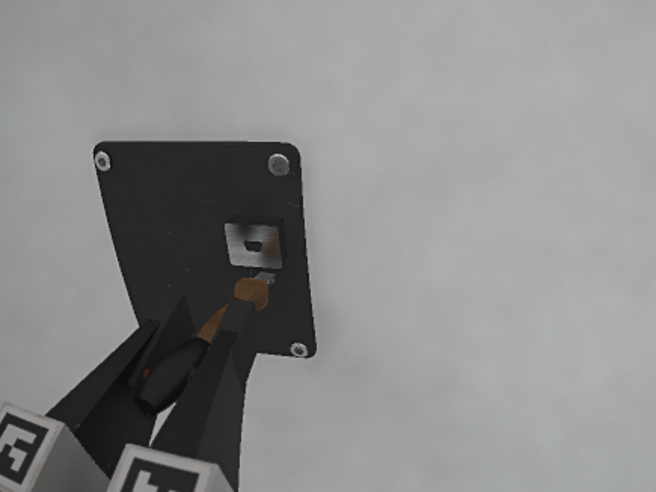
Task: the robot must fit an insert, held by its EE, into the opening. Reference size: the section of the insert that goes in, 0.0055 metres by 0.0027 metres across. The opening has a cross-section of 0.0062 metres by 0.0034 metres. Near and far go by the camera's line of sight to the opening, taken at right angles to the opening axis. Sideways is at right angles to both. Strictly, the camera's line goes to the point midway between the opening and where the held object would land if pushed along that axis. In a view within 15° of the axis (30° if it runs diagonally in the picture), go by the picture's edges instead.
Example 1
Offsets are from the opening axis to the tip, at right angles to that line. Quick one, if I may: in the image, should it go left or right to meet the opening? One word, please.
left
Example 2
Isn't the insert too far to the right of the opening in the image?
Yes
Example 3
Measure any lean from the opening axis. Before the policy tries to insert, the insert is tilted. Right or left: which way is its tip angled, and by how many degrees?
Right, 11 degrees
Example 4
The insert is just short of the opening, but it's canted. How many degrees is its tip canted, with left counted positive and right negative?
-11°
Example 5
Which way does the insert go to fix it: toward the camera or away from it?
Toward the camera, 6 mm.
